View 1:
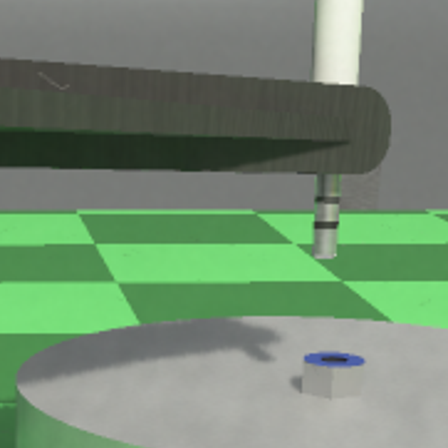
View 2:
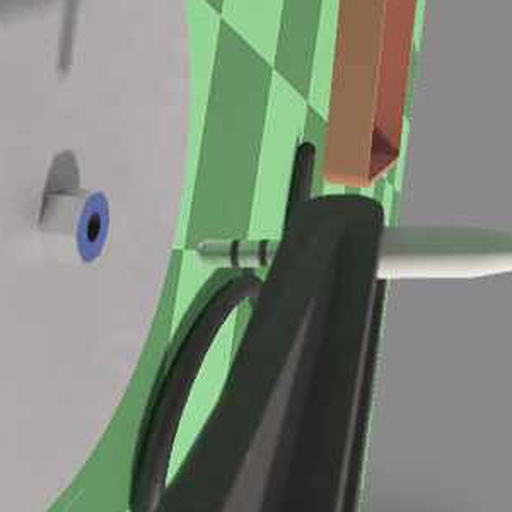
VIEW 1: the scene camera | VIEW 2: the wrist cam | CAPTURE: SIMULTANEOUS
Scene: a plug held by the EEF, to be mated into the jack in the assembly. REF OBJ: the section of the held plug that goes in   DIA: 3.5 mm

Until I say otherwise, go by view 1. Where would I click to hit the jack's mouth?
(334, 359)
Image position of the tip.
(324, 258)
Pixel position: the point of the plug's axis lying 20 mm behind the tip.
(332, 113)
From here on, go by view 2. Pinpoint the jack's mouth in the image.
(93, 227)
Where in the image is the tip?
(200, 253)
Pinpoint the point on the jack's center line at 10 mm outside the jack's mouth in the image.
(169, 236)
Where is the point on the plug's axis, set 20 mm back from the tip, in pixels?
(358, 252)
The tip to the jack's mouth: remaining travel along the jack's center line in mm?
15 mm
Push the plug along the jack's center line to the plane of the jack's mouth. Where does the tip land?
(81, 240)
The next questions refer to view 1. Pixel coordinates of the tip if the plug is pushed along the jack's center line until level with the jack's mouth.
(316, 362)
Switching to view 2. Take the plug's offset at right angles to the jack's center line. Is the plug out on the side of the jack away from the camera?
No
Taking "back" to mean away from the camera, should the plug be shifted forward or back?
back
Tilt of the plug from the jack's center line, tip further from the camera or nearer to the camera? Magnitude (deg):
1° nearer
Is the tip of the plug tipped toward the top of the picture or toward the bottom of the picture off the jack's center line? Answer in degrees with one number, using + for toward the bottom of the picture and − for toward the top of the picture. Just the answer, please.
7
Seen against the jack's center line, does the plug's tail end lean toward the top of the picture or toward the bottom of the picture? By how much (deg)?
7° up
